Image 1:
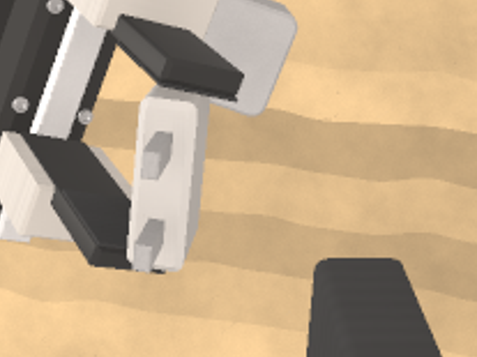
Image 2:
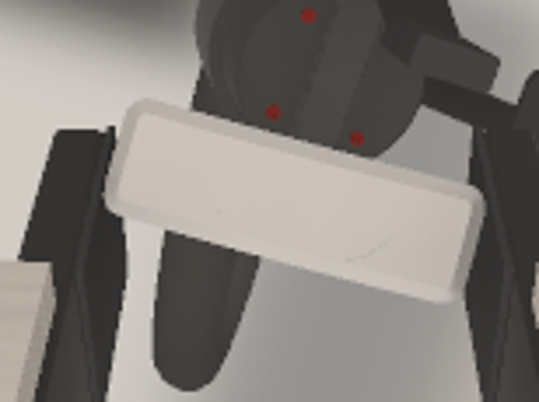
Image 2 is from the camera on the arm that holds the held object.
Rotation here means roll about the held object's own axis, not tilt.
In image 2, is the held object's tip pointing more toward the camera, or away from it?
Away
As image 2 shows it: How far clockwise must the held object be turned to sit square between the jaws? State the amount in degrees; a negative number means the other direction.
-15
